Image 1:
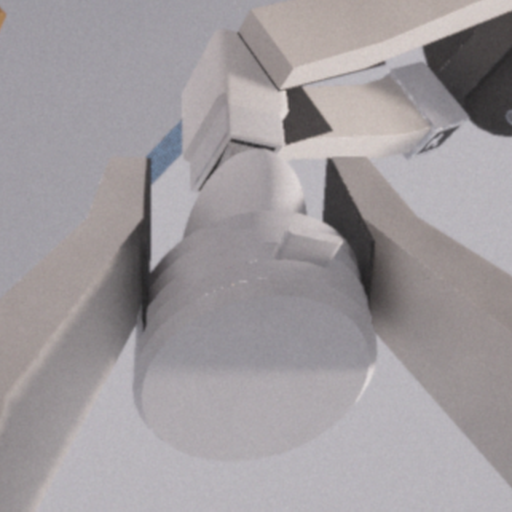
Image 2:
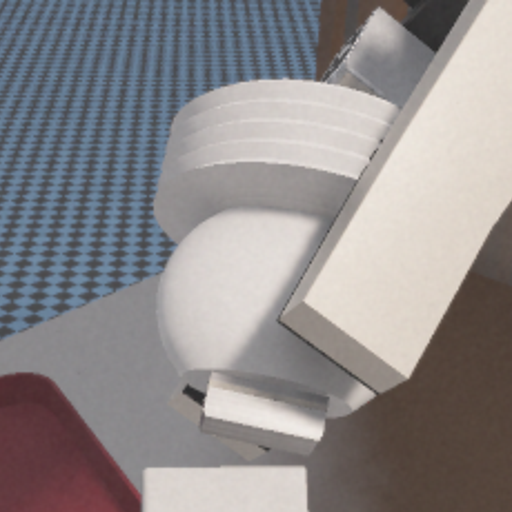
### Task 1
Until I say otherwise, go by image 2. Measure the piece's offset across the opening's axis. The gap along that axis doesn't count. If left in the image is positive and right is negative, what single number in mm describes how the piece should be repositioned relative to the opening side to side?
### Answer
+5.5 mm

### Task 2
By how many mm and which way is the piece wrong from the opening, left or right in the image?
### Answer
5.5 mm right

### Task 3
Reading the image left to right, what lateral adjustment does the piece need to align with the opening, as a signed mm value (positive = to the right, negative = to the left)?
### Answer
-5.5 mm

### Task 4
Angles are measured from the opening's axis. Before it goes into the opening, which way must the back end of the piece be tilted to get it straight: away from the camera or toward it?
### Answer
The back end must be tilted 6° toward the camera.

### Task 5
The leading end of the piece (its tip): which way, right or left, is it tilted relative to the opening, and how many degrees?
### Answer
Left, 12°

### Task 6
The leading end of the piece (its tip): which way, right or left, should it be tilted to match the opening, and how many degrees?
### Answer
Right, 12°

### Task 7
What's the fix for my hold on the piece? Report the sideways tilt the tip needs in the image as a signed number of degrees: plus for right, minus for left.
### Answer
12°

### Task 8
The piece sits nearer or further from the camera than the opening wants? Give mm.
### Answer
Further, 4.0 mm.

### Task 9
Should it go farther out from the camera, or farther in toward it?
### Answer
Farther in toward the camera, 4.0 mm.
